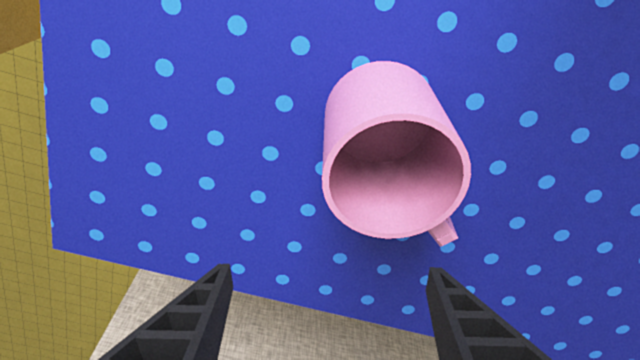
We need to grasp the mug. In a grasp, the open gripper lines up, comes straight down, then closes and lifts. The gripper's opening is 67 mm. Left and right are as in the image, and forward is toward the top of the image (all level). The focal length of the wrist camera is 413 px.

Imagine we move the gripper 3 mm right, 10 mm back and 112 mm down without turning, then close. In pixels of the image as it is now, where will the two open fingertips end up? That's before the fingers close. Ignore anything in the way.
(278, 148) and (393, 149)

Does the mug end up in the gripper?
Yes.

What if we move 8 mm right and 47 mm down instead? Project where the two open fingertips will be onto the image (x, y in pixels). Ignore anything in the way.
(272, 198) and (426, 200)

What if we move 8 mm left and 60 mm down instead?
(240, 182) and (384, 184)

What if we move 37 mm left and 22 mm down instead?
(150, 232) and (321, 235)

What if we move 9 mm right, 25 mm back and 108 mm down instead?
(289, 174) and (402, 175)

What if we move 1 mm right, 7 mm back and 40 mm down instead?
(254, 220) and (409, 223)

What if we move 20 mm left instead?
(173, 274) and (367, 277)
